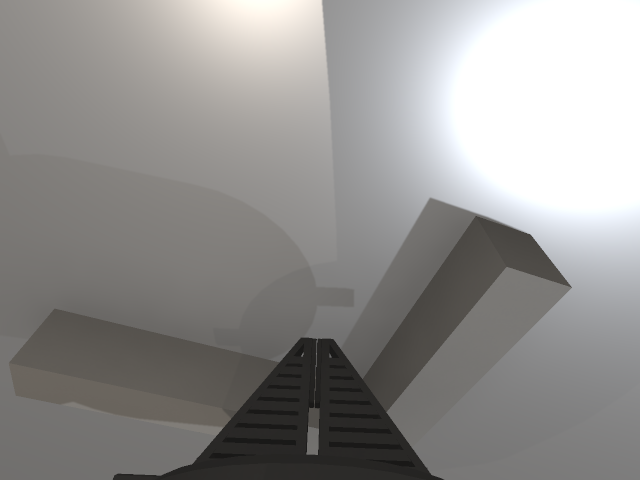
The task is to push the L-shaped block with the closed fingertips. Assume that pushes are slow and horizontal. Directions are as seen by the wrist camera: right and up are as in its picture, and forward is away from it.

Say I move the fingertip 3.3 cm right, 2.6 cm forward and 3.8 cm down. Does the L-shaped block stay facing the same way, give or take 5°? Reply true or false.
false

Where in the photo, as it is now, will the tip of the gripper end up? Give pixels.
(398, 418)
